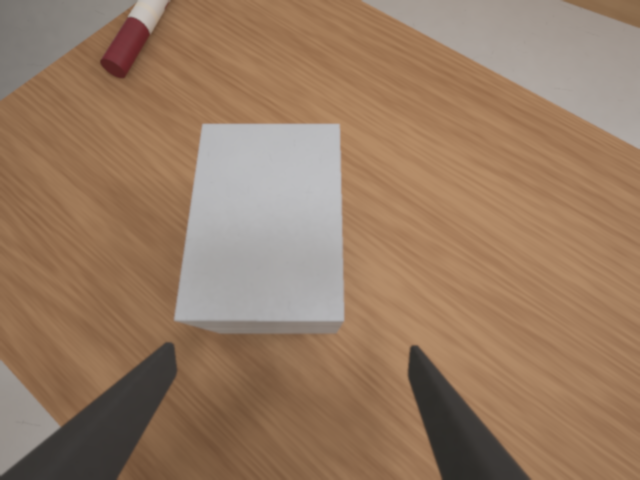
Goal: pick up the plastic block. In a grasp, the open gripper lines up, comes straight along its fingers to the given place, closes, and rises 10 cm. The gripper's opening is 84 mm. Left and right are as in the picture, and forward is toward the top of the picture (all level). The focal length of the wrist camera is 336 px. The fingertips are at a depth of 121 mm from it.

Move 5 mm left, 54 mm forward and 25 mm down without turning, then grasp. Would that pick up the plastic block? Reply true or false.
true

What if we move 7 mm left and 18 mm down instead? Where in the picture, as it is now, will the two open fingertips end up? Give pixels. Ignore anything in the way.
(176, 358) and (379, 360)

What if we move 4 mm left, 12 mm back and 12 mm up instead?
(140, 399) and (407, 402)
